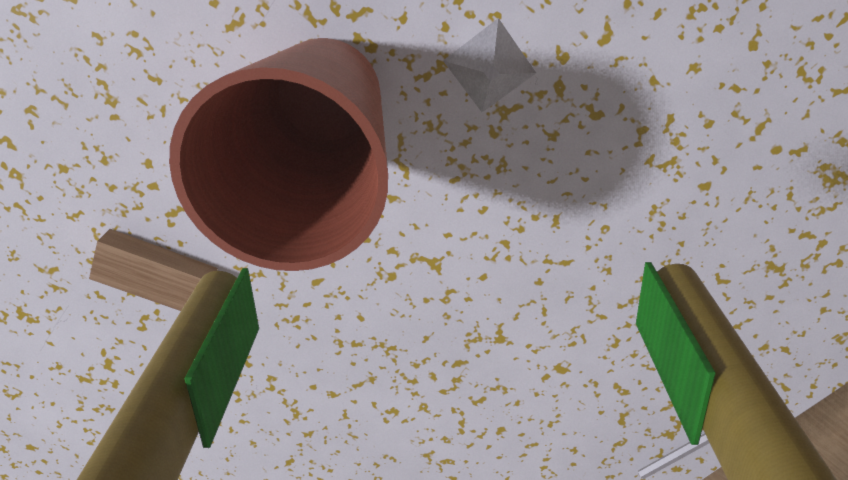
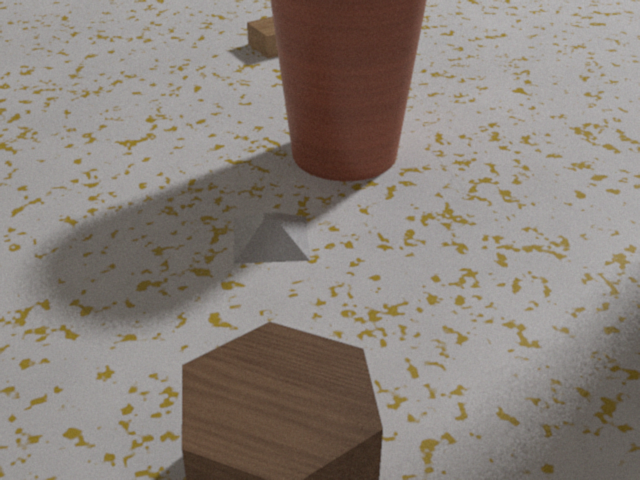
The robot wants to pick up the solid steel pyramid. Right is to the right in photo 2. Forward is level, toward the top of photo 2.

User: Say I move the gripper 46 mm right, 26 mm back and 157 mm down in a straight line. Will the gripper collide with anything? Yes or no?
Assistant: Yes
